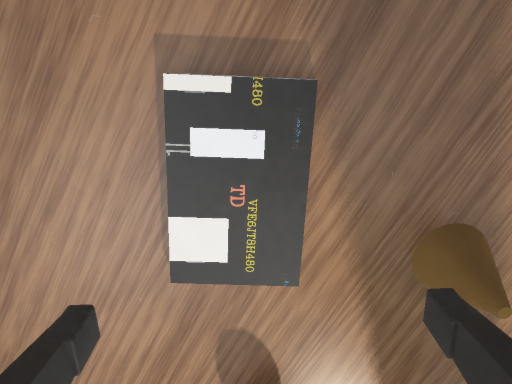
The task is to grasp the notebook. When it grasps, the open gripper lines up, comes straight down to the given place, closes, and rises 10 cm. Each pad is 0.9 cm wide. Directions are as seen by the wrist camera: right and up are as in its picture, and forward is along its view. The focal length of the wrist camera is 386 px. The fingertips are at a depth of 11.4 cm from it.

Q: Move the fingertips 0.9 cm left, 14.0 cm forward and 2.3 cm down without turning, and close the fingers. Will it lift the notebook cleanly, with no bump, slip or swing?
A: No.
